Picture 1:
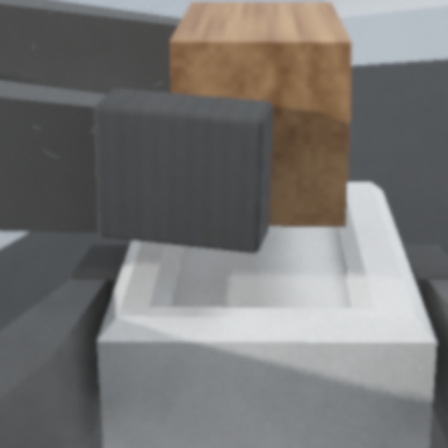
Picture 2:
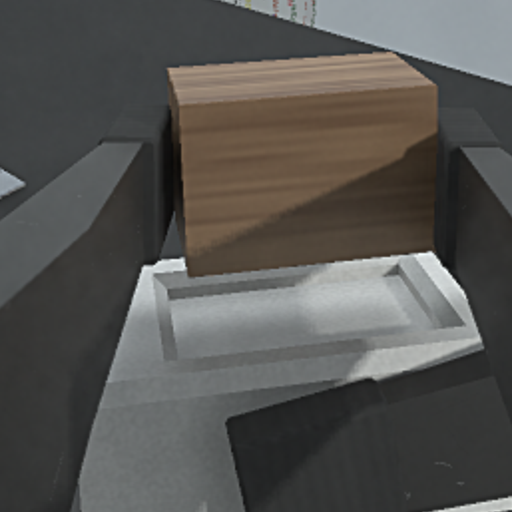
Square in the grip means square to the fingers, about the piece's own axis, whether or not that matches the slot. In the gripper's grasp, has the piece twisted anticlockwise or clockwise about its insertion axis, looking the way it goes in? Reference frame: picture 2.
Anticlockwise

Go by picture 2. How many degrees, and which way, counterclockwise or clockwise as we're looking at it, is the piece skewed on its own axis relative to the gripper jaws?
10 degrees counterclockwise
